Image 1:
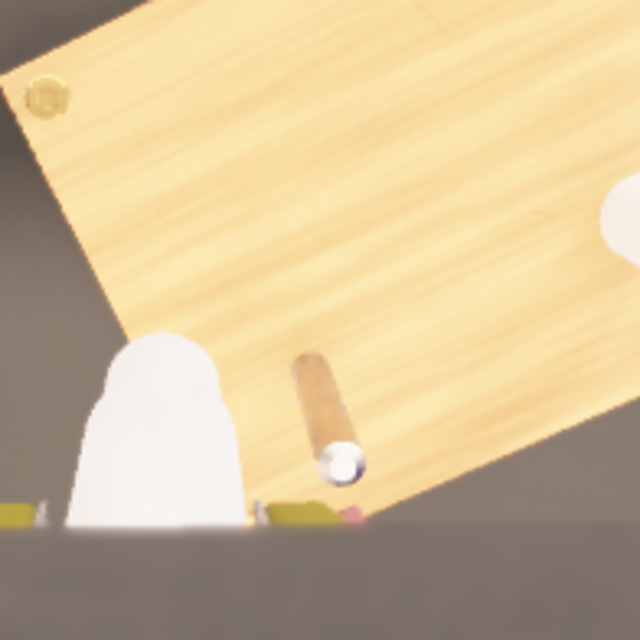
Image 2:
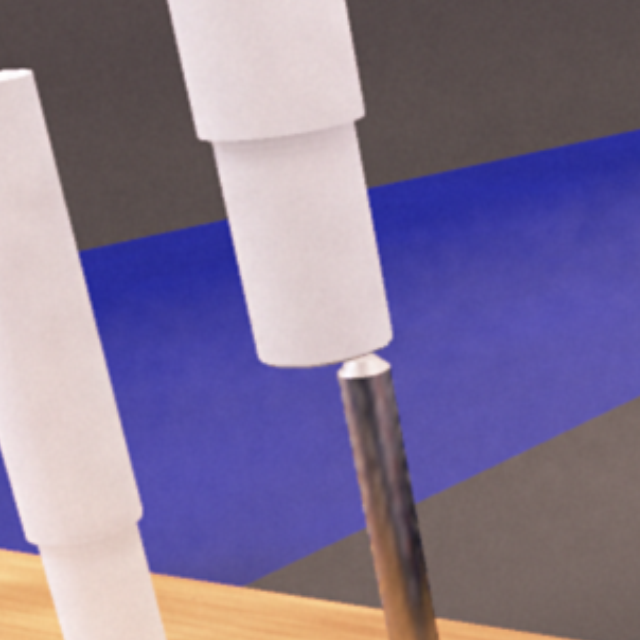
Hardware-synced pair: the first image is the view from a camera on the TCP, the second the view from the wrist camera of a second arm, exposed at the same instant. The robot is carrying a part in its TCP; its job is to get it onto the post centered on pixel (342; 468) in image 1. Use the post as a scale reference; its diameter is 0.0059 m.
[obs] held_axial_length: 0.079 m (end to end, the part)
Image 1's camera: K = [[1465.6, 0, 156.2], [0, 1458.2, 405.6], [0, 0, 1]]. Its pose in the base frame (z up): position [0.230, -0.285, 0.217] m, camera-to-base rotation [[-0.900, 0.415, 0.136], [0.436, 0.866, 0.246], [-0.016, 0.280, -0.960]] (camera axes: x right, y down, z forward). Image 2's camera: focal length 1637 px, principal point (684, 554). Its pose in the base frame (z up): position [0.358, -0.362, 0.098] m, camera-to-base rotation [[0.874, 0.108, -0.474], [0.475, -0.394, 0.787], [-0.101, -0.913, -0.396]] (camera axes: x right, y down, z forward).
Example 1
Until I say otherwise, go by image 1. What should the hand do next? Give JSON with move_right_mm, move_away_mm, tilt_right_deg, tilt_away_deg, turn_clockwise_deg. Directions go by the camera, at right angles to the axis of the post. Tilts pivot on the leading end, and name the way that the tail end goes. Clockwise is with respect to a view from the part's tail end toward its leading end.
{"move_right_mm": 19.1, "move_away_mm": 15.9, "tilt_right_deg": 0, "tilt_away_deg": 0, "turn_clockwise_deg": 0}
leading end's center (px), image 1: (162, 387)
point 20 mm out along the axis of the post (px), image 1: (362, 527)
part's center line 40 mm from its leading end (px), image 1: (157, 509)
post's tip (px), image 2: (361, 358)
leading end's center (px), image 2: (326, 348)
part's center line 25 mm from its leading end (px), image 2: (273, 81)
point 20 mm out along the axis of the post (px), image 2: (328, 178)
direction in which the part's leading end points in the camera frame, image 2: [0.10, 0.91, 0.40]
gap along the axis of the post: 8.1 mm
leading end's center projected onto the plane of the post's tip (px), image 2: (342, 427)
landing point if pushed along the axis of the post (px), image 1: (163, 369)
